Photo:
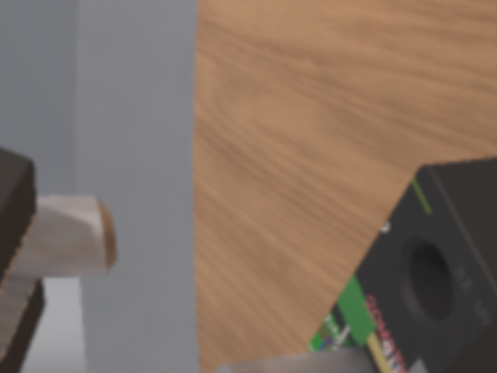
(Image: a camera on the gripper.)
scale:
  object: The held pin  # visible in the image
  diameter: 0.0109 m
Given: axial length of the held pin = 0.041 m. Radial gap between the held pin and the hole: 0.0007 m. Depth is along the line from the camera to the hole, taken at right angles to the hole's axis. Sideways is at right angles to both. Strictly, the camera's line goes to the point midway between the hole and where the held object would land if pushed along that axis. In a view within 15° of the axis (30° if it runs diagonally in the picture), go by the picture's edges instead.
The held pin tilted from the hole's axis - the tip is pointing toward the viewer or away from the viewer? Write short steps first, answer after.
If it were straight, the held pin would be seen about 78° from end-on
It's seen about 84° from end-on
Its rear end leans 84 - 78 = 6° away from the viewer, so its tip points toward the viewer
Answer: Toward
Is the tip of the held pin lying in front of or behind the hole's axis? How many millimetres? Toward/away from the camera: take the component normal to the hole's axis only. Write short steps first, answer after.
Tip at x=112, y=234, hole at x=424, y=282
Gap along the axis ≈ 42.5 mm
Pushed straight in, it lands at x=389, y=216
Its miss has a component of 22.0 px away from the viewer
Scale that way ≈ 3.34 px/mm
Offset = 22.0 / 3.34 = 6.6 mm
Answer: Behind, 6.6 mm
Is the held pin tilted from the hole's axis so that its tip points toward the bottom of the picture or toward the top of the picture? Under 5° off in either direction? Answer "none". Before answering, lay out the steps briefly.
Tip at x=112, y=234
10 mm back along its center line: x=38, y=237
If it were straight, that would be at x=38, y=234
The difference has a component of 2.4 px toward the bottom of the picture
At about 7.57 px/mm, that's 2.4 / 7.57 = 0.3 mm
Its rear end leans asin(0.3 / 10) = 2° that way, so its tip points toward the top of the picture
Answer: none
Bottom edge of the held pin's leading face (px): x=116, y=261
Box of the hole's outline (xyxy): [402, 242, 448, 322]
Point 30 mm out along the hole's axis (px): x=227, y=309
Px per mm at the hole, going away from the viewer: 3.5
